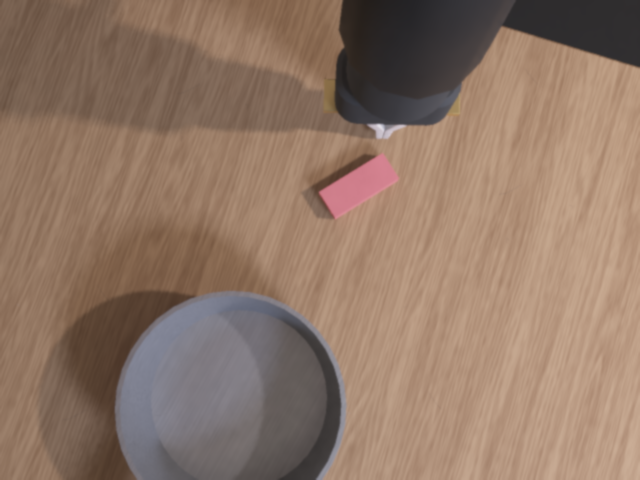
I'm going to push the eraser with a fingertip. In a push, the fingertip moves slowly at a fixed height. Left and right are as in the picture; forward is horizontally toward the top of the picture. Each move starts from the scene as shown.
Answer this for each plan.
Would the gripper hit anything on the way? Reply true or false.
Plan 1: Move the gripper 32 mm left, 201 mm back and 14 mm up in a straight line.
true
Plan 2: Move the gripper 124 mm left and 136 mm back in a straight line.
true
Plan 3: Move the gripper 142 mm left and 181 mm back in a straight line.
true
